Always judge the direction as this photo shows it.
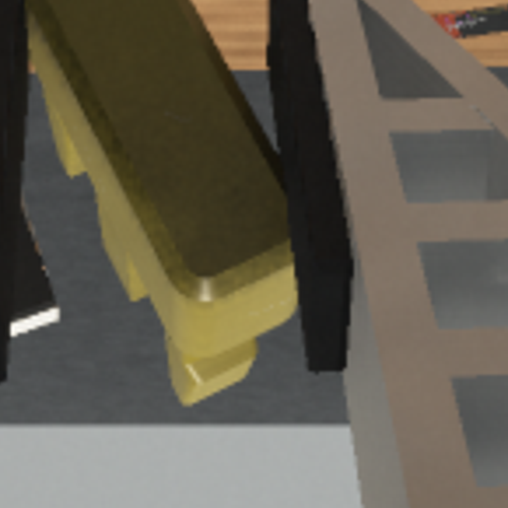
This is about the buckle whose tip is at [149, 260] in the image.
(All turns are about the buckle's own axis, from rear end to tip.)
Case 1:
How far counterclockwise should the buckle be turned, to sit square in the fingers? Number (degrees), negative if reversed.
-24.5
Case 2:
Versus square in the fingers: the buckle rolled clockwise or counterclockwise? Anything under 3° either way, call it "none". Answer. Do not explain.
counterclockwise
